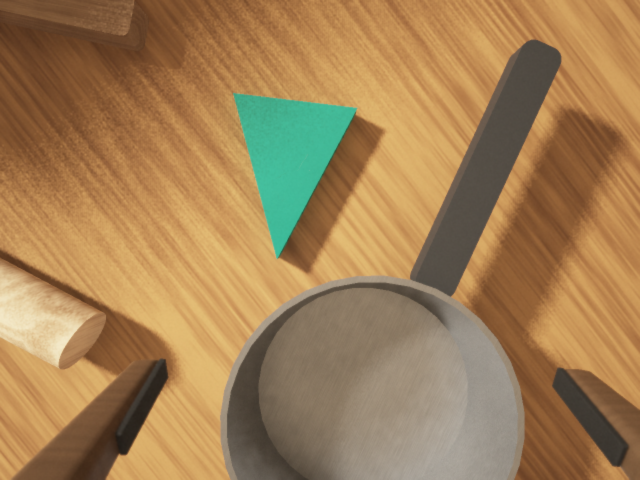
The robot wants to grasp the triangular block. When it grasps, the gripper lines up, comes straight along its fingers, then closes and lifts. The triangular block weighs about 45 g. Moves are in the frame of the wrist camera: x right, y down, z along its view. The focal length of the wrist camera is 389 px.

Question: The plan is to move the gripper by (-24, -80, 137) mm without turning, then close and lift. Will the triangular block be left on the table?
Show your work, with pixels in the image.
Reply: Open fingertips: (217, 154) and (372, 158)
Their height above the table: 18 mm
Way in: clear.
Between the pads: nothing. They close 4 mm short of it.
Answer: Yes

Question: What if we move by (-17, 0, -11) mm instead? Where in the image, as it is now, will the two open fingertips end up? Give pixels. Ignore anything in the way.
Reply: (64, 384) and (503, 394)
